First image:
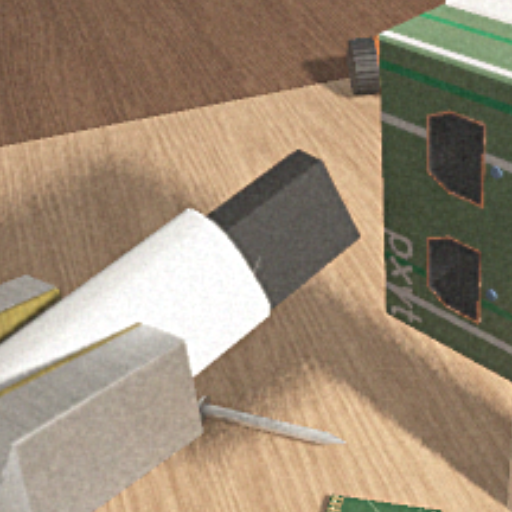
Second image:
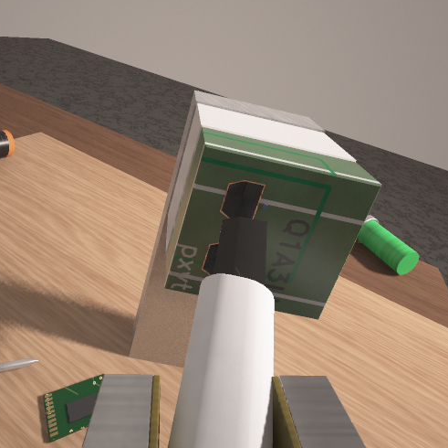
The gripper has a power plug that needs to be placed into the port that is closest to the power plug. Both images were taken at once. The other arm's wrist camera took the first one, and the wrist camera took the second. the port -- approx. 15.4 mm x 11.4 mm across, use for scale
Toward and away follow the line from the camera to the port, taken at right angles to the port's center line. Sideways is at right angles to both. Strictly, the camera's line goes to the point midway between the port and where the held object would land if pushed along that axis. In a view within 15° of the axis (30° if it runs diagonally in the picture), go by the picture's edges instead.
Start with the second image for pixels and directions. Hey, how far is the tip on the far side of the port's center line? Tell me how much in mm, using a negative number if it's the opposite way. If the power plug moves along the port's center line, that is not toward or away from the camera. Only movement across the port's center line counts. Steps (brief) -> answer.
The second image: tip at x=242, y=236, port at x=241, y=201
The first image: tip at x=323, y=188, port at x=455, y=155
Let g be the gap along the axis, d the offset away from the second image's camera, and s the offset to the right in the second image
s ≈ -2.6 mm
In the second image it looks 8.6 mm out along the axis: 0.54 g + 0.84 d + 0.02 s = 8.6
In the first image it looks 19.5 mm out along the axis: 0.73 g + 0.16 d - 0.67 s = 19.5
Solving: g = 25.7 mm, d = -6.2 mm
Answer: -6.2
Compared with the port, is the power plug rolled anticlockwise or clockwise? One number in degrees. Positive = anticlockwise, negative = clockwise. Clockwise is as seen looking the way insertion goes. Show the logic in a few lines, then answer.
Across its tip, its midline runs from x=221, y=232 to x=263, y=240
Matched to the port, that would run from x=222, y=229 to x=262, y=243
So it's rolled about 12° anticlockwise
Answer: +12
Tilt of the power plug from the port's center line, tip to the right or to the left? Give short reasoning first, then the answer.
Tip at x=242, y=236
30 mm back along its center line: x=228, y=360
If it were straight, that would be at x=270, y=340
The difference has a component of 47.3 px to the left
At about 5.3 px/mm, that's 47.3 / 5.3 = 8.9 mm
Its tail end leans asin(8.9 / 30) = 17° that way, so its tip points to the right
Answer: Right
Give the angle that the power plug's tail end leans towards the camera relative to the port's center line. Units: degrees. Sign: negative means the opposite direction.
-10
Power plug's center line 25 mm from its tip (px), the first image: x=187, y=293
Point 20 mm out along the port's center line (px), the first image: x=376, y=206
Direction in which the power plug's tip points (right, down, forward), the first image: [0.73, -0.56, 0.40]
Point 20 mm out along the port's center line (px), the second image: x=252, y=238
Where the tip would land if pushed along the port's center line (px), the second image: x=229, y=188
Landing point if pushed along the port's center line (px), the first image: x=430, y=125
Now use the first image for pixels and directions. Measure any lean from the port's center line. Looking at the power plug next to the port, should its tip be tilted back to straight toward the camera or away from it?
Its tip should be tilted back away from the camera.
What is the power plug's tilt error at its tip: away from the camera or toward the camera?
The tip is off by 19° toward the camera.
